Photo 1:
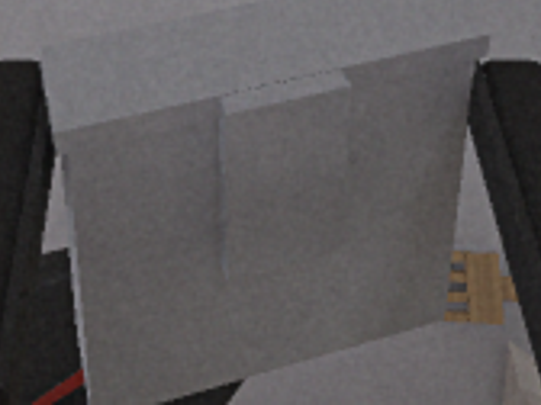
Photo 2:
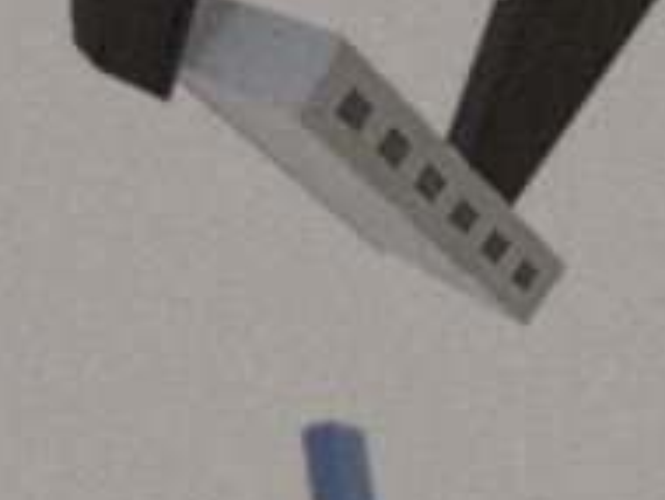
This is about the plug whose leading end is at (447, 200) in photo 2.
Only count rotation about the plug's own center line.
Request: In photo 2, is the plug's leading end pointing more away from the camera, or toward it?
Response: Toward
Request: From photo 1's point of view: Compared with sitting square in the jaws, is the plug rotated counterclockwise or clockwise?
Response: Counterclockwise
